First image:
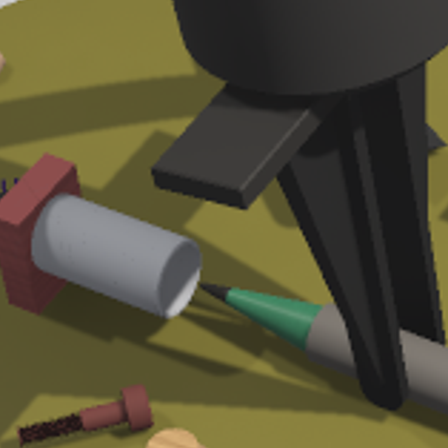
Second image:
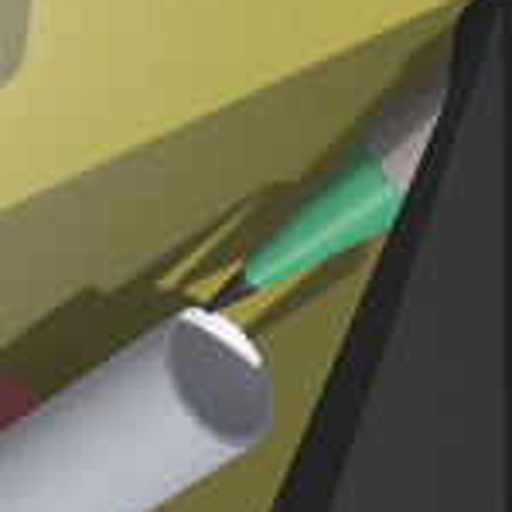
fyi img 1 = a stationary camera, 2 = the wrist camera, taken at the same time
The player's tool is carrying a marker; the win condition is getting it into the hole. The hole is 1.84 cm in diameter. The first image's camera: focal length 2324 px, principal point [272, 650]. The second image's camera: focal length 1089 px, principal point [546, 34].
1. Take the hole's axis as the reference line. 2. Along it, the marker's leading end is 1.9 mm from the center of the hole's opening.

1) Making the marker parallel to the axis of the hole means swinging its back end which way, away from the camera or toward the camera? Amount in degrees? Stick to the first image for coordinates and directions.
2° toward
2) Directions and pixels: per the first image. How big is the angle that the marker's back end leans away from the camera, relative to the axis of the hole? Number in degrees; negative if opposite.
2
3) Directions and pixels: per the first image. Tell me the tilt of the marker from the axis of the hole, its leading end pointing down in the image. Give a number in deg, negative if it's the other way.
0
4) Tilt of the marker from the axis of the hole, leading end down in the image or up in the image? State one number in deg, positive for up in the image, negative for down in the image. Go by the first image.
0
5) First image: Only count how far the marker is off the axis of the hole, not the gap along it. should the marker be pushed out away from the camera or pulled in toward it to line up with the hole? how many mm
pulled in toward the camera, 8.7 mm
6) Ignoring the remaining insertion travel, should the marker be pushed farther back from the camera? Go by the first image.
No.
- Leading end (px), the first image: [201, 285]
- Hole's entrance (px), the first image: [179, 279]
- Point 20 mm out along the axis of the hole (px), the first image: [246, 304]
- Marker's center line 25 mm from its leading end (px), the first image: [284, 317]
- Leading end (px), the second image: [207, 310]
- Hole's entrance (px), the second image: [221, 373]
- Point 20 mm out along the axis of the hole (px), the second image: [334, 299]
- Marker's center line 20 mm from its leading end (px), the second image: [315, 230]
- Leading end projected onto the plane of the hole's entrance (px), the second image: [197, 316]
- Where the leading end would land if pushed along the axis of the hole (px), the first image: [194, 282]
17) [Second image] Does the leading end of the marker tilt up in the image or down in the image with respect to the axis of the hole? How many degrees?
2° down
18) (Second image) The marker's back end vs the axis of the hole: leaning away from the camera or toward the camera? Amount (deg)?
1° away
